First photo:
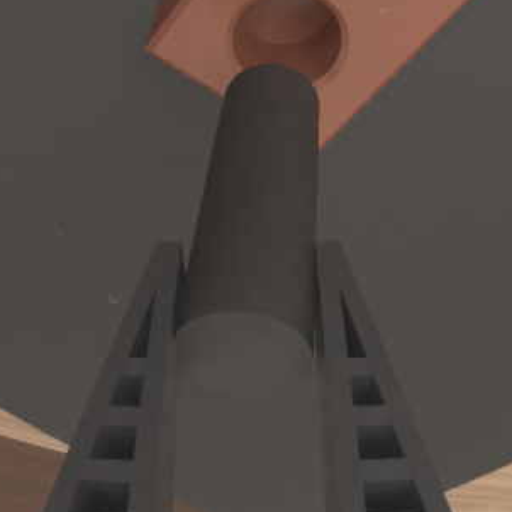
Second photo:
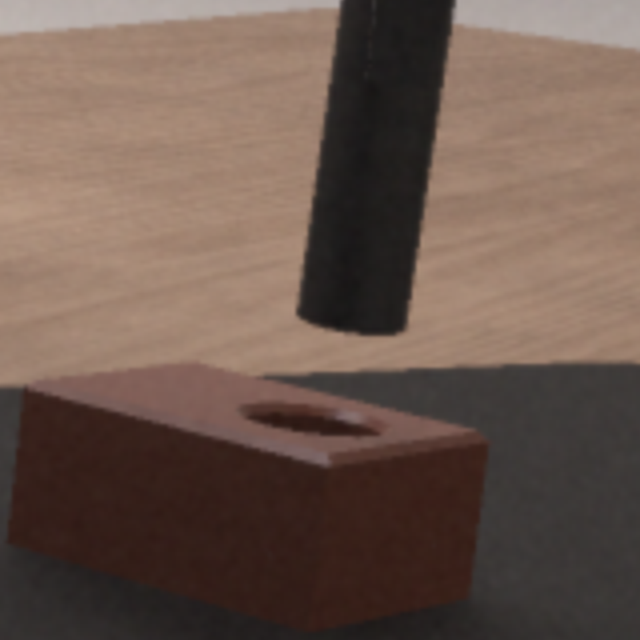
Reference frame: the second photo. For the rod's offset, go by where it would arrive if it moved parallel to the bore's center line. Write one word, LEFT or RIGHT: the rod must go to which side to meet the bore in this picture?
LEFT
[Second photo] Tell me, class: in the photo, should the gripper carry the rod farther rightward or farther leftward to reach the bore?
It should carry it farther leftward.
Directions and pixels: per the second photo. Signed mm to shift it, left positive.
4.0 mm
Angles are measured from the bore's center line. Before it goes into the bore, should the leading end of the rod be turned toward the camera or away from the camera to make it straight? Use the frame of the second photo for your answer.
toward
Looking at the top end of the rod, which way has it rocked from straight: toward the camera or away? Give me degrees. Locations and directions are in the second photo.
Toward the camera, 4°
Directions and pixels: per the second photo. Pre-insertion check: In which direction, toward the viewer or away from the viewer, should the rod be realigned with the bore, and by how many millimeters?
Away from the viewer, 3.1 mm
